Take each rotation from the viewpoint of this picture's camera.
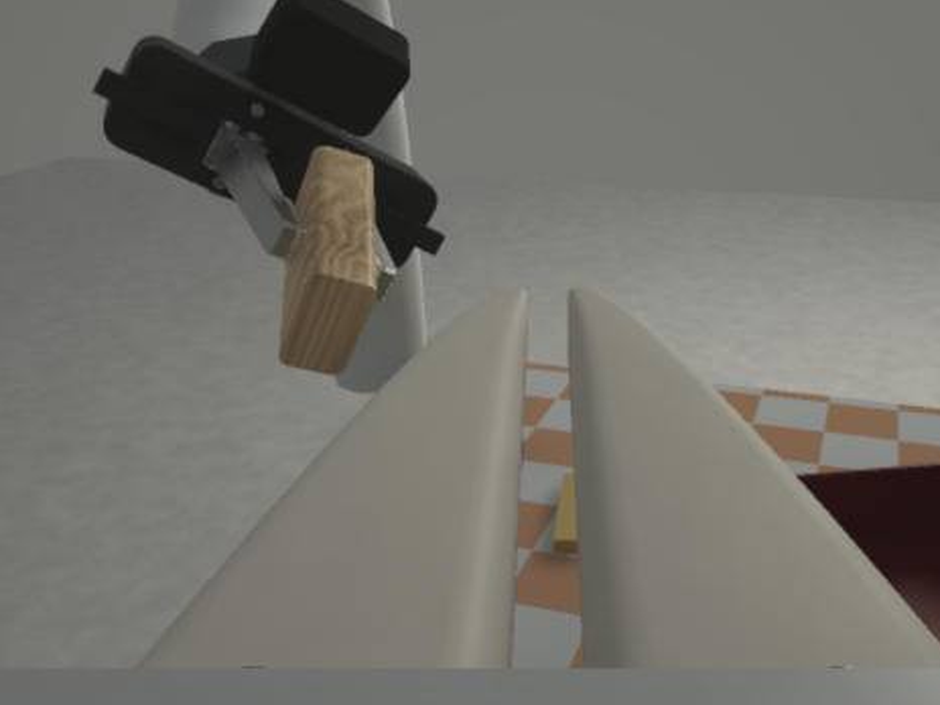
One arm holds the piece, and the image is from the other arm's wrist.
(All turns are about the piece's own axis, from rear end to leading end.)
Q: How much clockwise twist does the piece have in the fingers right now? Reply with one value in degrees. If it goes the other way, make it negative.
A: -12
